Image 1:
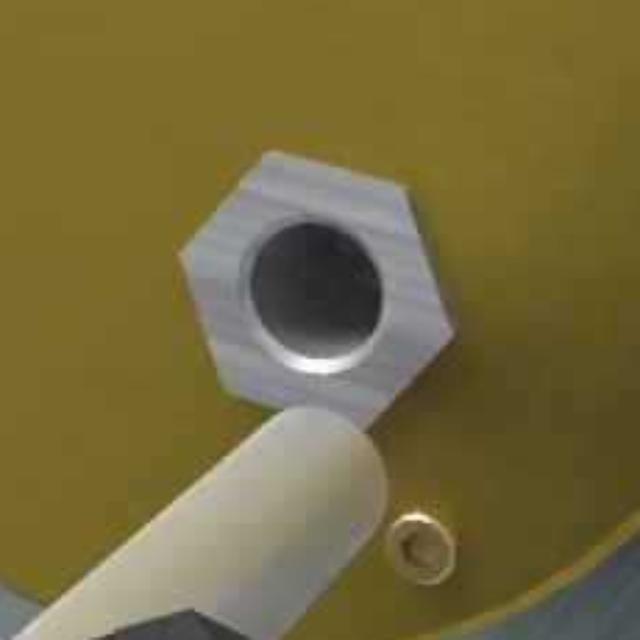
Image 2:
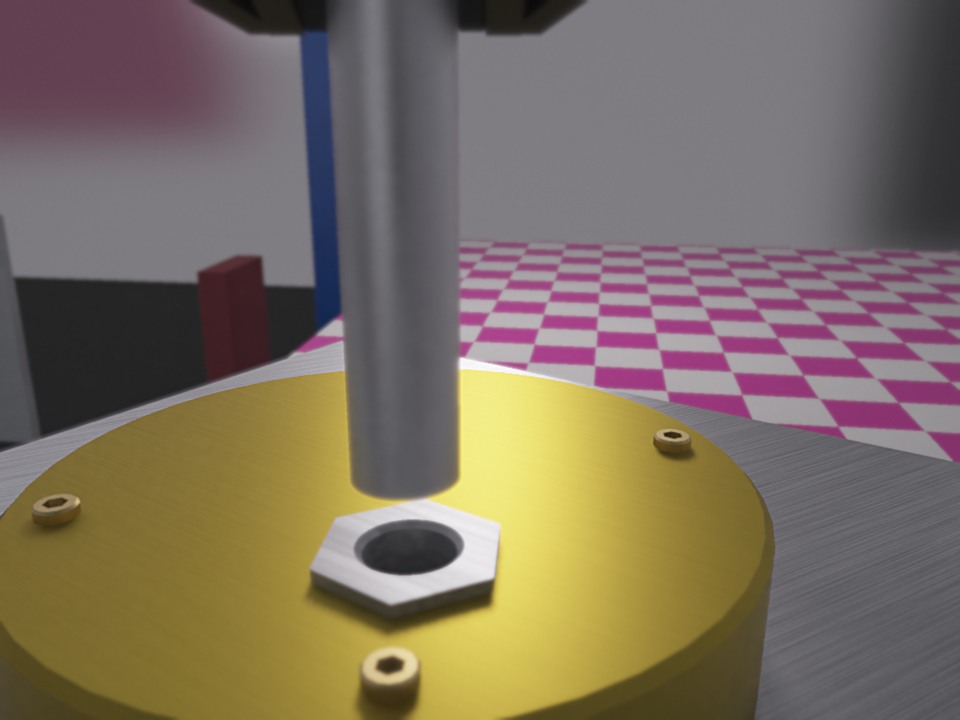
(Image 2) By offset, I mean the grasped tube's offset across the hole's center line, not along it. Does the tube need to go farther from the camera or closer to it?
Farther from the camera, by 10.7 mm.
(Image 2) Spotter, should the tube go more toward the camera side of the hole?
No
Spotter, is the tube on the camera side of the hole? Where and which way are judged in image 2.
Yes
